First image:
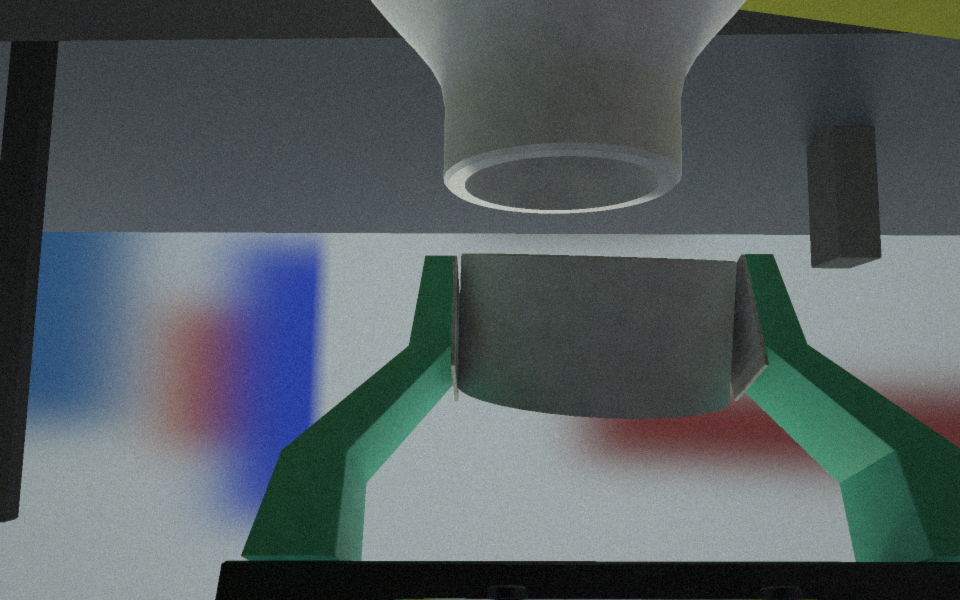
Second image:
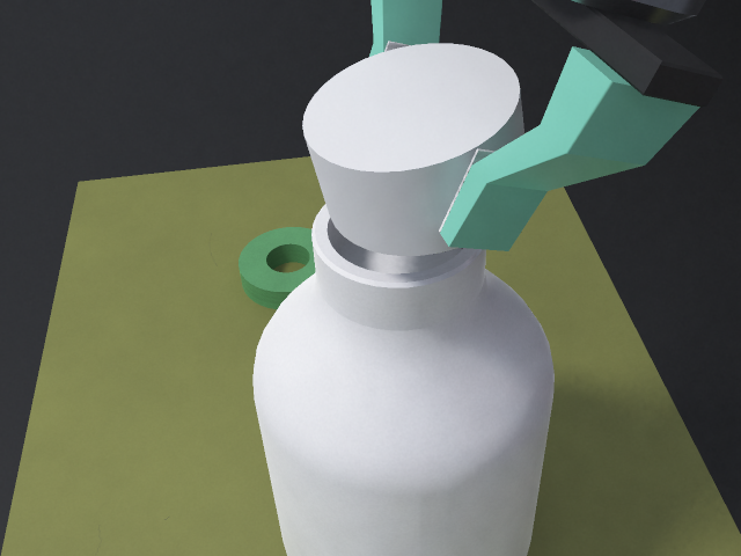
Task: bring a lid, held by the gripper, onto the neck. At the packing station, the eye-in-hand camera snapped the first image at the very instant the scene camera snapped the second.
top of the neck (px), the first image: (560, 186)
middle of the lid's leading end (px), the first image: (594, 257)
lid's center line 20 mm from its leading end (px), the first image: (590, 365)
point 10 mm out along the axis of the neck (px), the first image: (560, 237)
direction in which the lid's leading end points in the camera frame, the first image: [0.03, -1.00, -0.06]
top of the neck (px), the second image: (399, 225)
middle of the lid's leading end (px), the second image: (426, 186)
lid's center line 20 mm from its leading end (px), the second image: (412, 118)
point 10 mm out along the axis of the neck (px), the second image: (398, 194)
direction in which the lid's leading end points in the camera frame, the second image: [0.21, 0.70, 0.69]
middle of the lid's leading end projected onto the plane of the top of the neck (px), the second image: (426, 233)
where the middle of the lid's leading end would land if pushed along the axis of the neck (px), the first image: (594, 179)

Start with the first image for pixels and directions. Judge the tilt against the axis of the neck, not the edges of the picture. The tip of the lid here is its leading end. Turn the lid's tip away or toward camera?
away

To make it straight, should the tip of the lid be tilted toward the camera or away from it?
The tip should be tilted 10° away from the camera.

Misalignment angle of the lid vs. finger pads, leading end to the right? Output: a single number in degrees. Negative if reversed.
2

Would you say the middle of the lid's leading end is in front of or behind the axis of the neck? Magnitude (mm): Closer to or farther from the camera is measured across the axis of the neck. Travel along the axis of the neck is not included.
in front, 4 mm

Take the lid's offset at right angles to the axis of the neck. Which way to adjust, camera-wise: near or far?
Far.

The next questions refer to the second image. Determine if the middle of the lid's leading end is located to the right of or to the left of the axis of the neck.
right

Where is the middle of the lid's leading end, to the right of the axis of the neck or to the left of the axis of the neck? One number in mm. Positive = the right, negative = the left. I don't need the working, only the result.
7
